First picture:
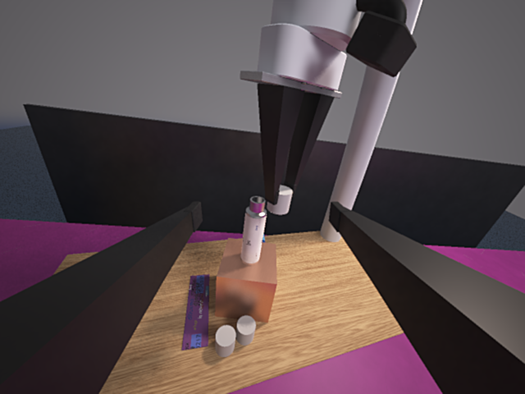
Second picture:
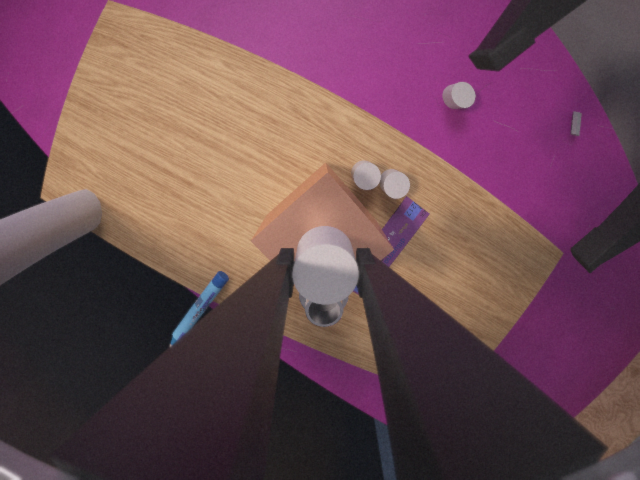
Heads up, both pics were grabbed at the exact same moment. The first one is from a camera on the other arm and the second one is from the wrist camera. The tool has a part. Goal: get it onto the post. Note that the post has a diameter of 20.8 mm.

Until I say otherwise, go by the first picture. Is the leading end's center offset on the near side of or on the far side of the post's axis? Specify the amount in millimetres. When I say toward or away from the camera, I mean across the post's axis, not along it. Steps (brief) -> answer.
The first picture: leading end at [277, 208], post at [257, 199]
The second picture: leading end at [324, 252], post at [324, 311]
Let g be the gap along the axis, d the offset away from the first picture's camera, and s the offset to the right in the first picture
s ≈ 27.5 mm
In the first picture it looks -8.1 mm out along the axis: 0.89 g + 0.46 d - 0.03 s = -8.1
In the second picture it looks 0.9 mm across the axis (right is positive): -0.8 d - 0.6 s = 0.9
Solving: g = 3.1 mm, d = -21.7 mm
Answer: near side, 21.7 mm

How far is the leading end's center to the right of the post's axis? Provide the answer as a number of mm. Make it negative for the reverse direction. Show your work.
Leading end at [277, 208], post at [257, 199]
Gap along the axis ≈ 2.9 mm
Pushed straight on, it lands at [277, 210]
Its miss has a component of 20.8 px right
Scale that way ≈ 0.76 px/mm
Offset = 20.8 / 0.76 = 27.4 mm
Answer: 27.4

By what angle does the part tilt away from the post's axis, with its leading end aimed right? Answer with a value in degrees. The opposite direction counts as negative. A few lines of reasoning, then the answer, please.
Leading end at [277, 208]
20 mm back along its center line: [280, 194]
If it were straight, that would be at [280, 194]
The difference has a component of 0.0 px left
At about 0.82 px/mm, that's 0.0 / 0.82 = 0.0 mm
Its tail end leans asin(0.0 / 20) = 0° that way
Answer: 0

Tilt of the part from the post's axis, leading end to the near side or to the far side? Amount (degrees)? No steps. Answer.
0°
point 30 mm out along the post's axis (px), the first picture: [260, 179]
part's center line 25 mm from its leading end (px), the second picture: [325, 273]
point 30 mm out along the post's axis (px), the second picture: [325, 344]
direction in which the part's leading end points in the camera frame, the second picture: [0.00, -0.32, 0.95]
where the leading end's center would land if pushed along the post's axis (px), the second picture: [324, 250]
